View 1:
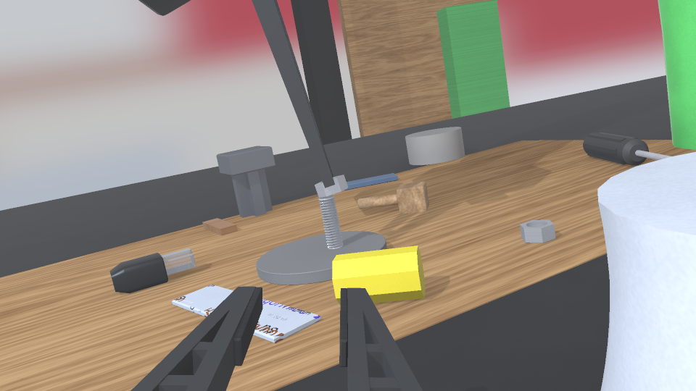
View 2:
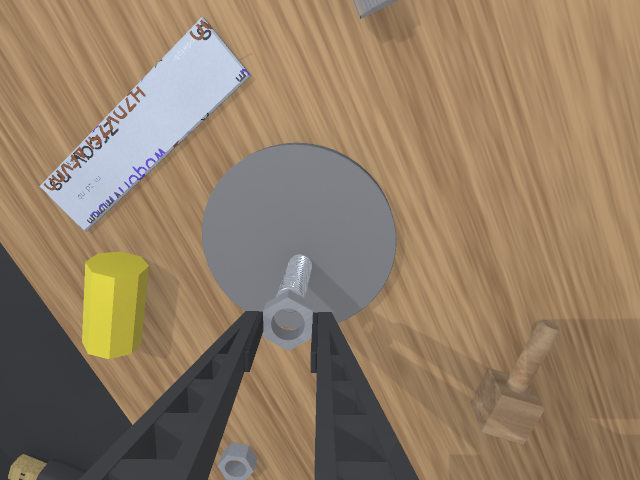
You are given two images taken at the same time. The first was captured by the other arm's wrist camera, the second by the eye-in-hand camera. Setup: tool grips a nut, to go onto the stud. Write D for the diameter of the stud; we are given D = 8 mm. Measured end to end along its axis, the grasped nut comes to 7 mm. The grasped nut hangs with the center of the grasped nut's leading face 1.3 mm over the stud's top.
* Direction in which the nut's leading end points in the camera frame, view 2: [0.00, -0.19, 0.98]
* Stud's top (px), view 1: (326, 197)

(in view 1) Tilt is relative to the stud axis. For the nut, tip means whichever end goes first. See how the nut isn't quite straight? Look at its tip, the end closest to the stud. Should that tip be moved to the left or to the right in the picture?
Left

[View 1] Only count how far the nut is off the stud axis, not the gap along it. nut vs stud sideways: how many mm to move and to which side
4 mm, left

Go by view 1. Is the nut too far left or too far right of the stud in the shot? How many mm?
Right, 4 mm
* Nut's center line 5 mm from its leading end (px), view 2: (288, 321)
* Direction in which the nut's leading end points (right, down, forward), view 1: [0.33, 0.94, 0.10]
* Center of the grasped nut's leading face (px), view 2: (289, 315)
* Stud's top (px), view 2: (289, 300)
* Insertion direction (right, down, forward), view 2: [0.08, -0.34, 0.94]

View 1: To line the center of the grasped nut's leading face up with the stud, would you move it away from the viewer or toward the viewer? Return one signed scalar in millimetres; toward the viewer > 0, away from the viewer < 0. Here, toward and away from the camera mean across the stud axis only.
0
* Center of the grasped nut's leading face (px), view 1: (333, 193)
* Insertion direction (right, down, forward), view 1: [0.17, 0.97, 0.18]
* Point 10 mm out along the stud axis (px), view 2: (283, 318)

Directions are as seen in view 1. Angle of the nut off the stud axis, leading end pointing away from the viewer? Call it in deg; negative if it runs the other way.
-5
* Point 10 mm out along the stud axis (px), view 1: (322, 176)
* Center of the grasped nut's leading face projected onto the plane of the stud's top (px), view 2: (290, 312)
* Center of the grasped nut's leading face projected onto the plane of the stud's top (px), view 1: (334, 195)

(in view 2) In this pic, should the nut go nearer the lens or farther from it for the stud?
Nearer

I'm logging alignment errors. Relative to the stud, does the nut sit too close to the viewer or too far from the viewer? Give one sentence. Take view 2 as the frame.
It sits too far from the viewer.
